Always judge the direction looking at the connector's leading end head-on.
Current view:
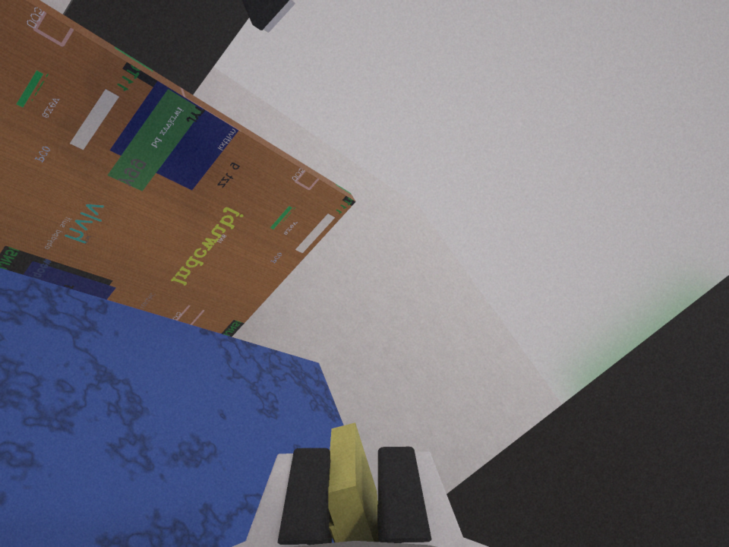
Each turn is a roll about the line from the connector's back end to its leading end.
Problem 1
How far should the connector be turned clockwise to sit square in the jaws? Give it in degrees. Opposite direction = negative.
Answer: -15
